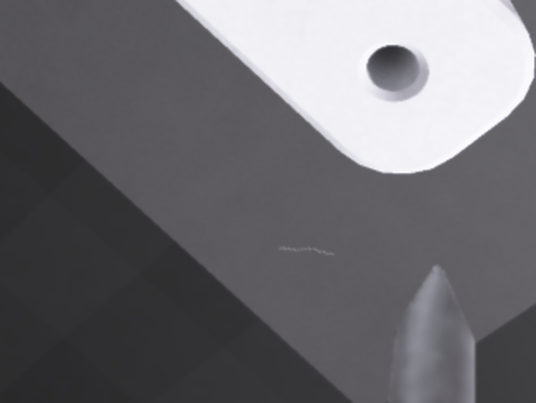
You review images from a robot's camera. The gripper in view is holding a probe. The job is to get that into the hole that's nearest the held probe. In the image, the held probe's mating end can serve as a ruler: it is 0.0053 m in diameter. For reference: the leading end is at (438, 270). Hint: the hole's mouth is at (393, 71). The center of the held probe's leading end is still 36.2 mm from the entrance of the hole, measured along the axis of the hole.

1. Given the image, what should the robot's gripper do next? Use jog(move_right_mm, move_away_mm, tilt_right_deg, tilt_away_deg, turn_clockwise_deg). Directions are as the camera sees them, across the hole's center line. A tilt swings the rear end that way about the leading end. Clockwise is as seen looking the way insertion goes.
jog(0.1, -0.1, 9, 0, 0)
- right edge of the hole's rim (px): (420, 67)
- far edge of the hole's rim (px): (398, 94)
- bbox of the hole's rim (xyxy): [366, 48, 420, 94]
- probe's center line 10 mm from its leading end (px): (433, 358)
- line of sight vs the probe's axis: 37 degrees
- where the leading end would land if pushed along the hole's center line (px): (392, 72)
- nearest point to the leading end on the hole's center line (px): (438, 268)
